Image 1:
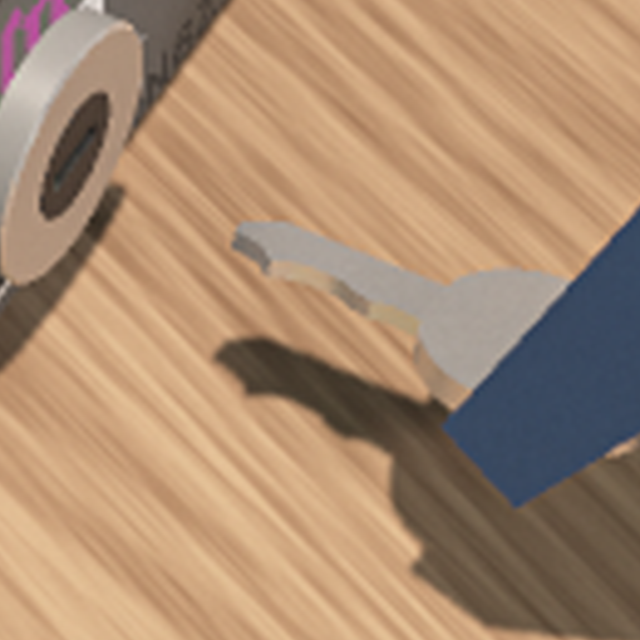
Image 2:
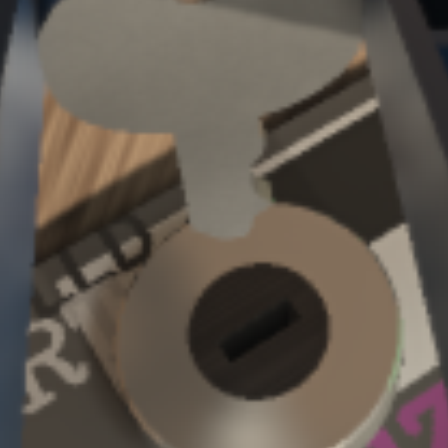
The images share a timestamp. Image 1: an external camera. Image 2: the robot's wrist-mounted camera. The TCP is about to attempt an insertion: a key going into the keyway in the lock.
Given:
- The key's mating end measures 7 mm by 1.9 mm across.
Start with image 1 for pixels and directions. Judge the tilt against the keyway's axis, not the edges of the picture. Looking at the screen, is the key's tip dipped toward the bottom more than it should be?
Yes
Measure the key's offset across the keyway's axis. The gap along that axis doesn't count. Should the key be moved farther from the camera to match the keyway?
No
